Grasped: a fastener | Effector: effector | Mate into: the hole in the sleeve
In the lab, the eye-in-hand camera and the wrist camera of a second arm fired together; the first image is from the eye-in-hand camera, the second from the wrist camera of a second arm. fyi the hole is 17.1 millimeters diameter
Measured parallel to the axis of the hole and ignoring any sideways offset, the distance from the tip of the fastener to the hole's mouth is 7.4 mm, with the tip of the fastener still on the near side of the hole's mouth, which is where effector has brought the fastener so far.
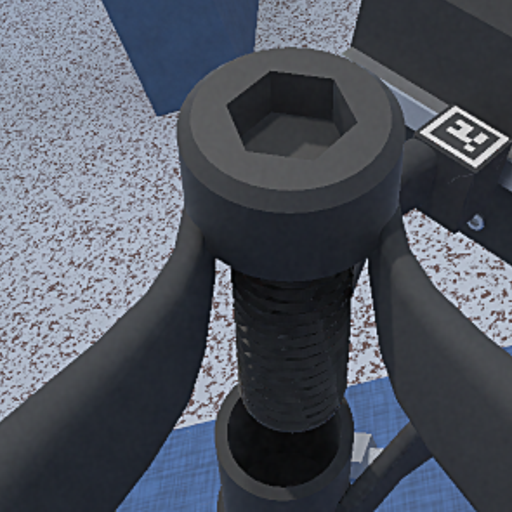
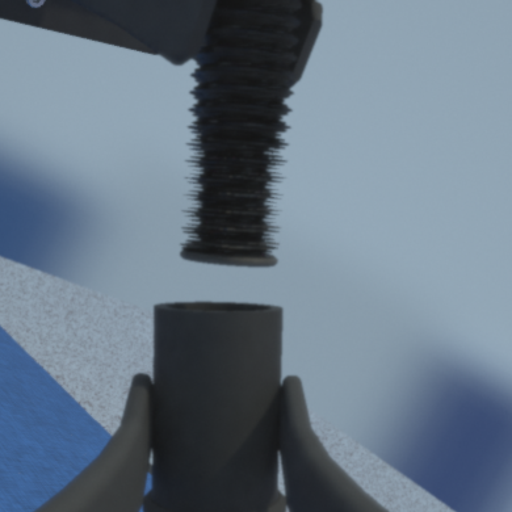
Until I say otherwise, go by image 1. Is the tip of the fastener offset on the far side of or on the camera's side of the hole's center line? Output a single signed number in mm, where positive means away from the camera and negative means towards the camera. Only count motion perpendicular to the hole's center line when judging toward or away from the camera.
+3.6

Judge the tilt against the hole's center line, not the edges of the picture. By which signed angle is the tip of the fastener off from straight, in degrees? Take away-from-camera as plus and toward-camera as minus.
-4.7°

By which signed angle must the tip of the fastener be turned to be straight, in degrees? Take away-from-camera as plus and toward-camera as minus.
+4.7°
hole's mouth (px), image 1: [284, 429]
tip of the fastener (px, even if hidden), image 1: [292, 384]
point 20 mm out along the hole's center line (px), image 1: [283, 368]
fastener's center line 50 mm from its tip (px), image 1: [291, 152]
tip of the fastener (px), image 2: [228, 261]
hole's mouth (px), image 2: [218, 306]
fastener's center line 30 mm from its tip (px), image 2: [243, 63]
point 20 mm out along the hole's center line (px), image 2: [221, 181]
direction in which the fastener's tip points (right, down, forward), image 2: [-0.08, 0.99, 0.15]
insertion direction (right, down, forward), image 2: [-0.03, 1.00, 0.09]
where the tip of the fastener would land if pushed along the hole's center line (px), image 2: [227, 308]
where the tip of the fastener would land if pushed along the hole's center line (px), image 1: [293, 406]

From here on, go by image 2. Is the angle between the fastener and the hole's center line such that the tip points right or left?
left

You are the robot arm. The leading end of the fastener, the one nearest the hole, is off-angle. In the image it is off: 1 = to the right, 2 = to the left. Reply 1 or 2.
2

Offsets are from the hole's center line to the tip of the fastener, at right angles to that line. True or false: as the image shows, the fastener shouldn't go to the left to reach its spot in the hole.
False

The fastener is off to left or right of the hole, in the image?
Right
